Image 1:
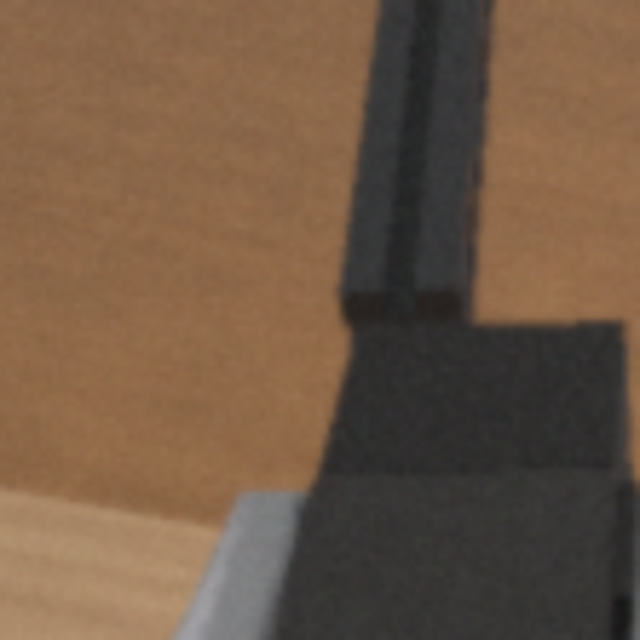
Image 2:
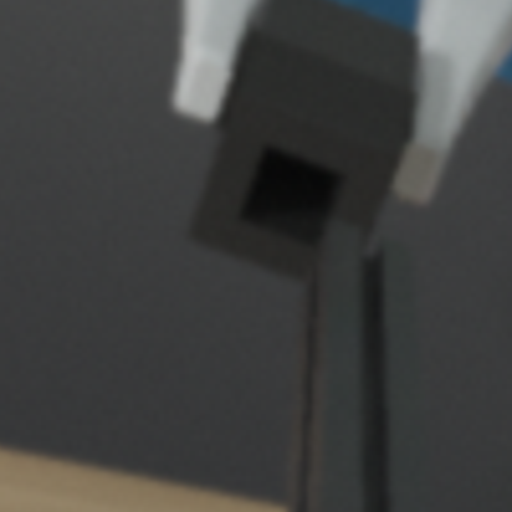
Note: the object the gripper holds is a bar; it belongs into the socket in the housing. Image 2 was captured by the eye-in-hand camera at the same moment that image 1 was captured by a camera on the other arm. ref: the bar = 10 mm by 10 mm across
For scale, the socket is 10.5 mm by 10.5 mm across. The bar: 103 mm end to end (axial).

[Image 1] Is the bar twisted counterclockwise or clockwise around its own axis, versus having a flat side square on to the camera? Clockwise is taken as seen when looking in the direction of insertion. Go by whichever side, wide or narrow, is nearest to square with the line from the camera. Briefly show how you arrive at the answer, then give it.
Across its leading end, its midline runs from (345, 341) to (464, 336)
Square to the camera, that would run from (345, 332) to (464, 345)
So it's rolled about 11° clockwise
Answer: clockwise

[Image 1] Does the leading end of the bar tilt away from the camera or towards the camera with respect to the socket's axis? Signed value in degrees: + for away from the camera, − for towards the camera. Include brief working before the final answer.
Leading end at (405, 338)
50 mm back along its center line: (435, 42)
If it were straight, that would be at (462, 94)
The difference has a component of 46.3 px towards the camera
At about 9.1 px/mm, that's 46.3 / 9.1 = 5.1 mm
Its rear end leans asin(5.1 / 50) = 6° that way, so its leading end points away from the camera
Answer: 6

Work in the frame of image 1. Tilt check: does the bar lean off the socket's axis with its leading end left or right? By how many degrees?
right, 4°

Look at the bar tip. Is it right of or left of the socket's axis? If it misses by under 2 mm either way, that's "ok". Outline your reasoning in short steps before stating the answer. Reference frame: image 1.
Leading end at (405, 338), socket at (501, 432)
Gap along the axis ≈ 14.4 mm
Pushed straight in, it lands at (384, 428)
Its miss has a component of 115.8 px left
Scale that way ≈ 12.72 px/mm
Offset = 115.8 / 12.72 = 9.1 mm
Answer: left
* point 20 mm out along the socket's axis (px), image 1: (520, 310)
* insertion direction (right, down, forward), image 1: [-0.01, 0.56, -0.83]
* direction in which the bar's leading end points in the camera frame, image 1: [0.04, 0.65, -0.75]
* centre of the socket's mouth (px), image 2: (292, 197)
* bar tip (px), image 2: (356, 271)
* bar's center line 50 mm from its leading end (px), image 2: (356, 446)
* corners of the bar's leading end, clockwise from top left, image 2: (330, 217), (412, 248), (381, 324), (300, 294)
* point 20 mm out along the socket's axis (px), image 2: (273, 266)
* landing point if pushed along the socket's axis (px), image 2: (366, 221)

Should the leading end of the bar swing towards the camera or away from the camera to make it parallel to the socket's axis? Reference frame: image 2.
towards

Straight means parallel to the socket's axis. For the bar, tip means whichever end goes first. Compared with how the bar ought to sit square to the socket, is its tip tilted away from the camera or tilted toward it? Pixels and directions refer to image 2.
Away from the camera
